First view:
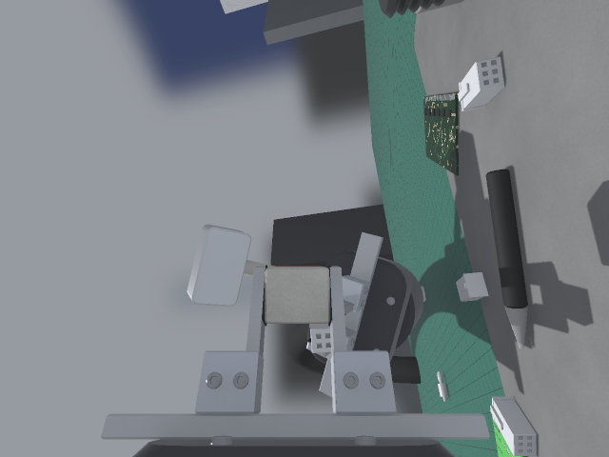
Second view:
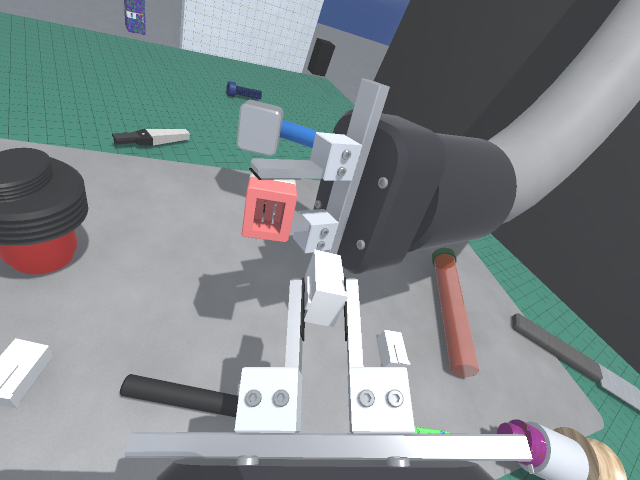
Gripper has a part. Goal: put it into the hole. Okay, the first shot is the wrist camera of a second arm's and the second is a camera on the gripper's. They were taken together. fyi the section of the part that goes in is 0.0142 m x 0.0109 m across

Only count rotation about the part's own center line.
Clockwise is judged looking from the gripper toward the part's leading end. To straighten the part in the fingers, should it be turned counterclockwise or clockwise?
Counterclockwise
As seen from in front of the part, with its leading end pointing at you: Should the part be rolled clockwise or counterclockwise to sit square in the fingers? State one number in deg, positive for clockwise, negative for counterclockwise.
19
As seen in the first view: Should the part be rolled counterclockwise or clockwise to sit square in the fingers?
Clockwise
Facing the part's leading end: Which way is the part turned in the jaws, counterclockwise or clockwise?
Counterclockwise
